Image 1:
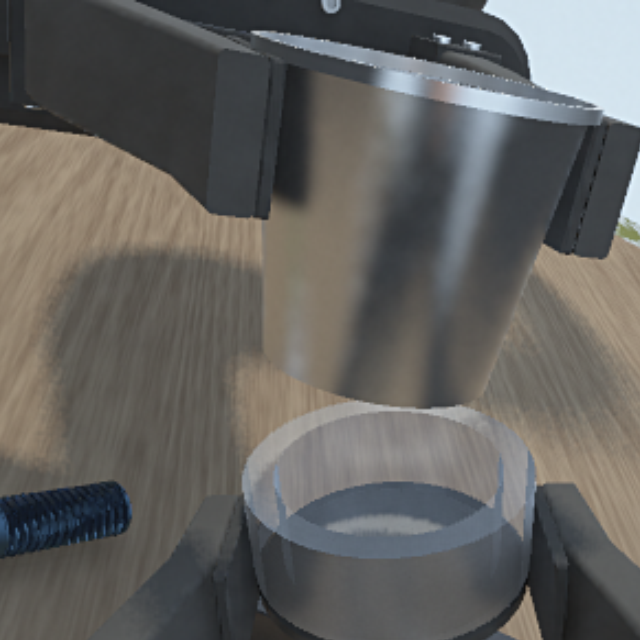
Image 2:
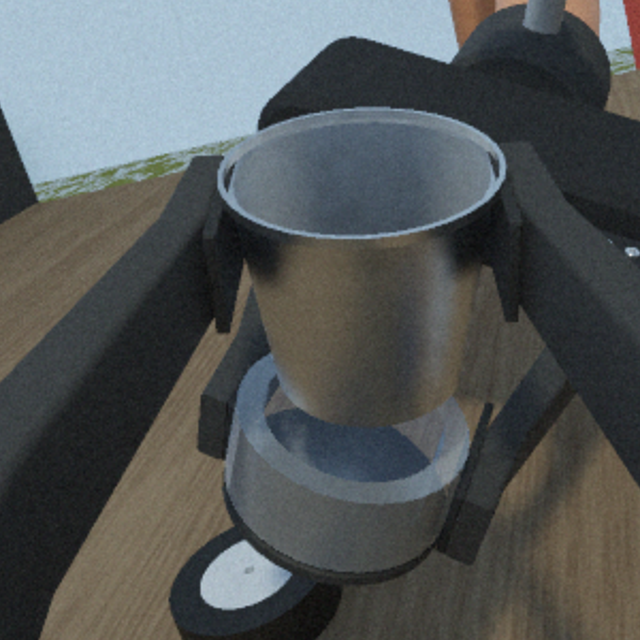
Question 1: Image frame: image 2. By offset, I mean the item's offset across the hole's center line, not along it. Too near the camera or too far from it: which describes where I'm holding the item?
Too near the camera.
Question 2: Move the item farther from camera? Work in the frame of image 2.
Yes
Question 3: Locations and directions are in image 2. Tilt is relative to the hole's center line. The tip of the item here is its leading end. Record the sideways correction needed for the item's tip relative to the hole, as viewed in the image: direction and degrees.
Left, 14°
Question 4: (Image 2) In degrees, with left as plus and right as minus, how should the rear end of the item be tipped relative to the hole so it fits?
-14°
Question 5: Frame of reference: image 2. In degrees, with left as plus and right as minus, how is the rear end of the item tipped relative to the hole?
+14°
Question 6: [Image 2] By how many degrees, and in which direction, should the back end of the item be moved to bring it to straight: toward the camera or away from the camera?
5°, away from the camera
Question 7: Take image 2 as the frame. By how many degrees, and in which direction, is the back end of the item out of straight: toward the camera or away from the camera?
5°, toward the camera
